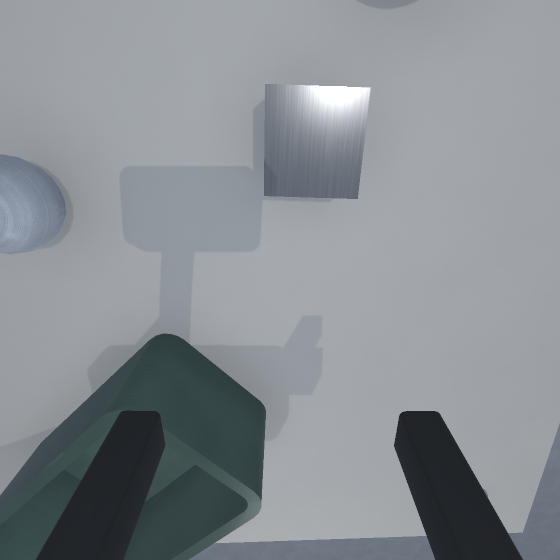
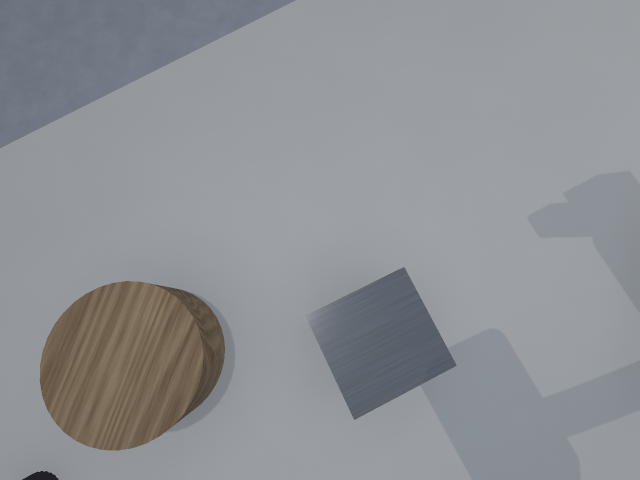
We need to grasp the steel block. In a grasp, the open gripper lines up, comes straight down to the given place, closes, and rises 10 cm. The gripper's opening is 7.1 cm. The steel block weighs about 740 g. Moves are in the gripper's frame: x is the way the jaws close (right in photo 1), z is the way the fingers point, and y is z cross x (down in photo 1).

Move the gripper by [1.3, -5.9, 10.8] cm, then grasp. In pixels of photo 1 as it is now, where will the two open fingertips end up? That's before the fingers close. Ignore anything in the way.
[237, 183] and [372, 183]

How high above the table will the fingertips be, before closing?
2.4 cm

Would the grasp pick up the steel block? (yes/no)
yes

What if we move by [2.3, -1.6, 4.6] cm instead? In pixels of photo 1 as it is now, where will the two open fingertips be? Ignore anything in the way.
[250, 312] and [423, 312]

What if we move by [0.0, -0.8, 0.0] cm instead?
[159, 407] and [399, 407]

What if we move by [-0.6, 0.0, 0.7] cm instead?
[150, 412] and [369, 412]

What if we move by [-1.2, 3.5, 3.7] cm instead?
[171, 422] and [332, 423]
